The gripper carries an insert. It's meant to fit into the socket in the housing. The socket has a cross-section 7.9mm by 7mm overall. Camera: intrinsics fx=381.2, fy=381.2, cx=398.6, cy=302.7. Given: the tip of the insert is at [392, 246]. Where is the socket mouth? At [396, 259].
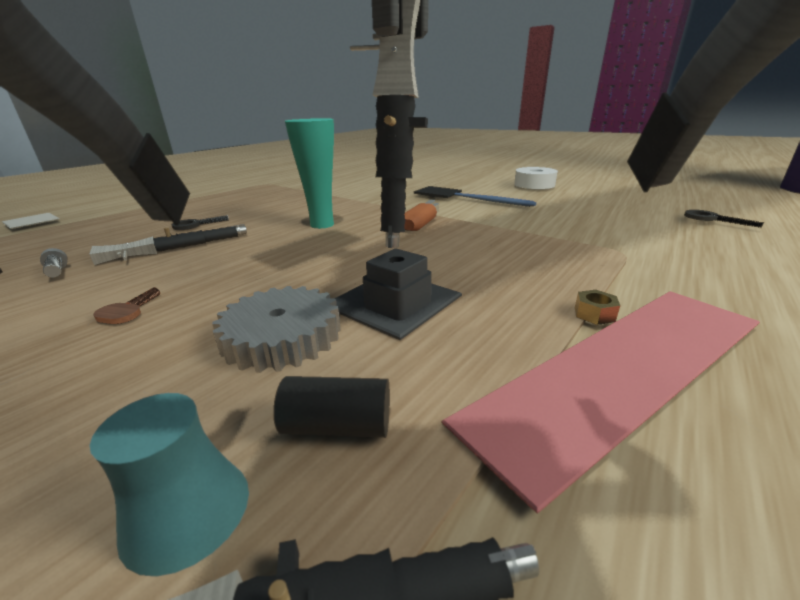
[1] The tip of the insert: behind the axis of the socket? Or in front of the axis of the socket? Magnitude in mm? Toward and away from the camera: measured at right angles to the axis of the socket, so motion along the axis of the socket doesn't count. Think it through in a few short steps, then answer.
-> Tip at [392, 246], socket at [396, 259]
Gap along the axis ≈ 5.5 mm
Pushed straight in, it lands at [392, 257]
Its miss has a component of 1.4 px away from the viewer
Scale that way ≈ 0.84 px/mm
Offset = 1.4 / 0.84 = 1.7 mm
=> 1.7 mm behind
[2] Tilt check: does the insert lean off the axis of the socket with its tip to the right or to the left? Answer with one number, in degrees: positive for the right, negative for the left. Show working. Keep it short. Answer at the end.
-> Tip at [392, 246]
50 mm back along its center line: [395, 121]
If it were straight, that would be at [388, 121]
The difference has a component of 6.9 px to the right
At about 2.57 px/mm, that's 6.9 / 2.57 = 2.7 mm
Its tail end leans asin(2.7 / 50) = 3° that way, so its tip points to the left
=> -3
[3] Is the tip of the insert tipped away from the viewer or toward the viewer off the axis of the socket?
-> Toward
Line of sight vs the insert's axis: 79 degrees
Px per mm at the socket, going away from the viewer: 0.9
